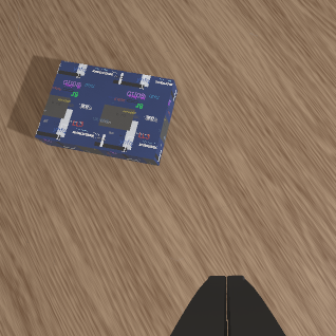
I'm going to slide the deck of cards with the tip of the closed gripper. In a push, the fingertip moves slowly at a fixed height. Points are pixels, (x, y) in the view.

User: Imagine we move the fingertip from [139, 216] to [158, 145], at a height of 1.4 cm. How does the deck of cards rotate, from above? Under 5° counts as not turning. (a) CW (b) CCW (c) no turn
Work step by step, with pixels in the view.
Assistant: In the view, it goes mostly up.
The center of mass is at [109, 112].
The push's line passes right of the center of mass.
Pushing up, right of the center of mass, turns it counterclockwise.
Answer: b
